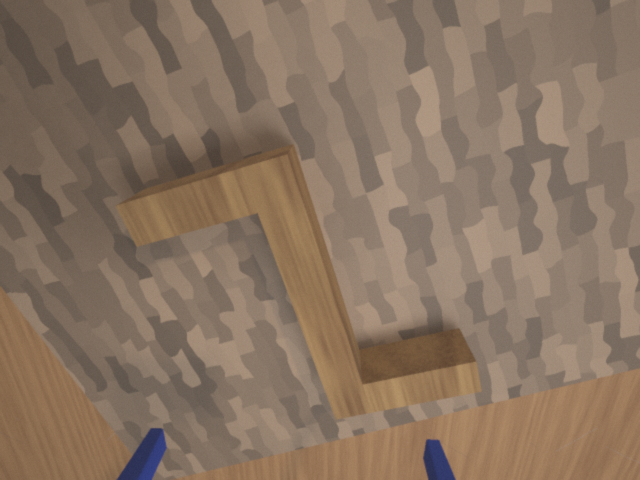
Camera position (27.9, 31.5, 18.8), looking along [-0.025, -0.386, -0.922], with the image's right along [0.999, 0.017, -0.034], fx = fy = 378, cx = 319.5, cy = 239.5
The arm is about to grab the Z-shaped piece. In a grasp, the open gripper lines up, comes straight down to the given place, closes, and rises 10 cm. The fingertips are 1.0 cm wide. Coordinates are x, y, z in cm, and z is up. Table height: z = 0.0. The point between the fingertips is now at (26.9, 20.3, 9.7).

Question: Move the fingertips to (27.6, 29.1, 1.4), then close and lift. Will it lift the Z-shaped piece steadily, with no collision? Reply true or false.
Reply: false

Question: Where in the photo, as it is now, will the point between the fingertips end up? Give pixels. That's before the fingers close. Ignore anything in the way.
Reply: (325, 140)

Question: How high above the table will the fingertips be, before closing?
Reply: 1.4 cm

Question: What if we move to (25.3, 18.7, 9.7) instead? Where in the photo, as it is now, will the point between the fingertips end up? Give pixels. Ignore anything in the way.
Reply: (251, 474)

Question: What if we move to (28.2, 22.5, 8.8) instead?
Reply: (335, 373)

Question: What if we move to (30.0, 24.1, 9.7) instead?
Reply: (397, 357)

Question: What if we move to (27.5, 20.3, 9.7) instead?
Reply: (314, 444)

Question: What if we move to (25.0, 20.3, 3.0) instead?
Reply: (269, 323)

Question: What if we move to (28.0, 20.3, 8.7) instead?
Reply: (329, 419)
